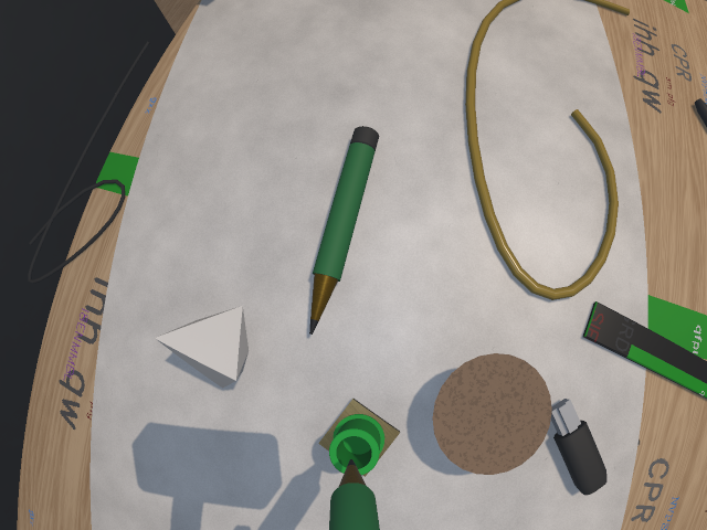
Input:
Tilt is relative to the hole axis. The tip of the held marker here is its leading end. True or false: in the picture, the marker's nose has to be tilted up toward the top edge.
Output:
False
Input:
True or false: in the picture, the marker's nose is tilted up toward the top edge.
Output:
True
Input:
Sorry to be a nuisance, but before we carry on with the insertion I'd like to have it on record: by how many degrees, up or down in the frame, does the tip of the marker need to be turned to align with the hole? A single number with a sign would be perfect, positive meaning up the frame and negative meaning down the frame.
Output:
-12°
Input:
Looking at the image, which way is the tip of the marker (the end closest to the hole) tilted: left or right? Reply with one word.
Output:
left
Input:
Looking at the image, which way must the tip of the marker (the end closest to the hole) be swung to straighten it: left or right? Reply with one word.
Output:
right
